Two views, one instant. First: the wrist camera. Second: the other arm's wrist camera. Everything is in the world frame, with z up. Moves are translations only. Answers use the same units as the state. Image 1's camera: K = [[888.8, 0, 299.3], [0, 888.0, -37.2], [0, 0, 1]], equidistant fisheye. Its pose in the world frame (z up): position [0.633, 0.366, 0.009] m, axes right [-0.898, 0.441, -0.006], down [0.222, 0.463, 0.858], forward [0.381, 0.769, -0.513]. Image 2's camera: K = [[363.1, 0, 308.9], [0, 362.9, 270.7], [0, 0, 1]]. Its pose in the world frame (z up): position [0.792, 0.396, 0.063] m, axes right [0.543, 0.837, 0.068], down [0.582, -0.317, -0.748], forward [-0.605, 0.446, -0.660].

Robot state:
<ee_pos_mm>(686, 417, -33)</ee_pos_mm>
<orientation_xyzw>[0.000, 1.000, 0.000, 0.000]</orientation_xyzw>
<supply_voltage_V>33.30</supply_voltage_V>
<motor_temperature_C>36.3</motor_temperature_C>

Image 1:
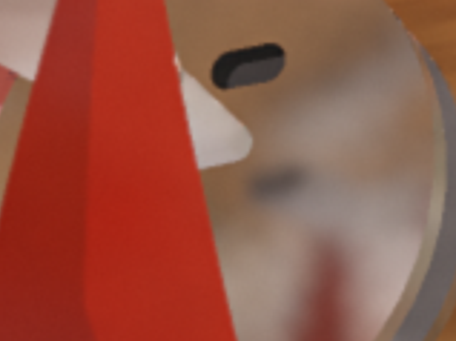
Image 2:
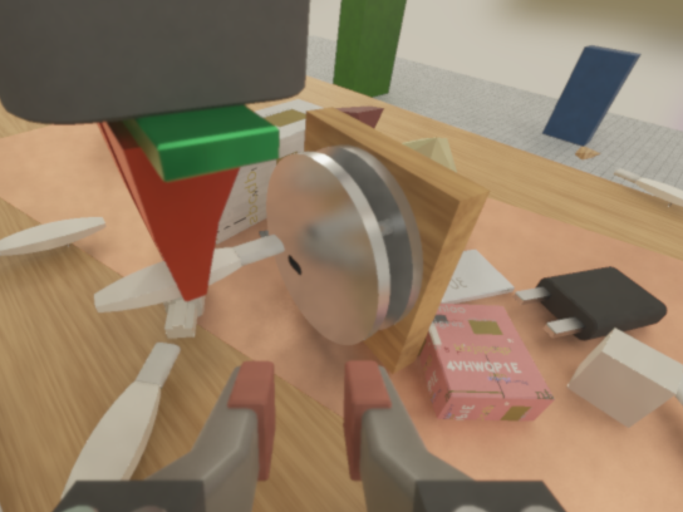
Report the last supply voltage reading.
33.30 V
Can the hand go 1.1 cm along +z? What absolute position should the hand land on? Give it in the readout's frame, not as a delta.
(686, 417, -22)
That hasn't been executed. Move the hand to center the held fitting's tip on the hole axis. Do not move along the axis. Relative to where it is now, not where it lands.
(0, 0, -15)
